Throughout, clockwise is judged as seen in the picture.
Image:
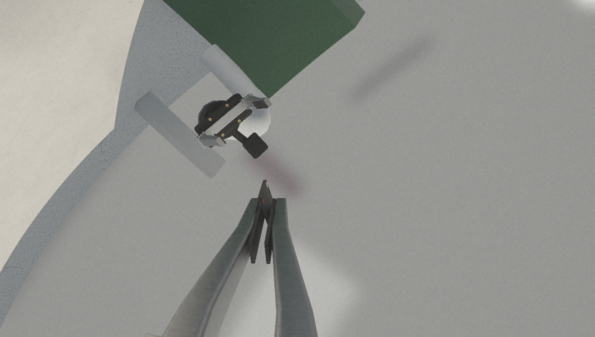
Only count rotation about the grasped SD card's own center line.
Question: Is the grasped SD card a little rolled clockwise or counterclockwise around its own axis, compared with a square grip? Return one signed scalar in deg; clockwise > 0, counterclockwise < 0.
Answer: -15
